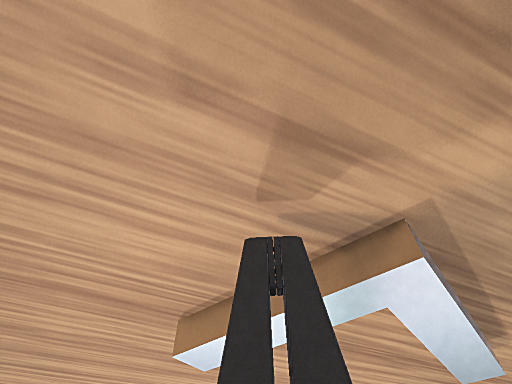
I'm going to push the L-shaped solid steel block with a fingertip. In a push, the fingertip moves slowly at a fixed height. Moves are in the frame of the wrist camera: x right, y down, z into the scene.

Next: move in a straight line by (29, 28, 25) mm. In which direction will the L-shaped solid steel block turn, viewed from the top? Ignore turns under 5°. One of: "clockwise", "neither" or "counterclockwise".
neither
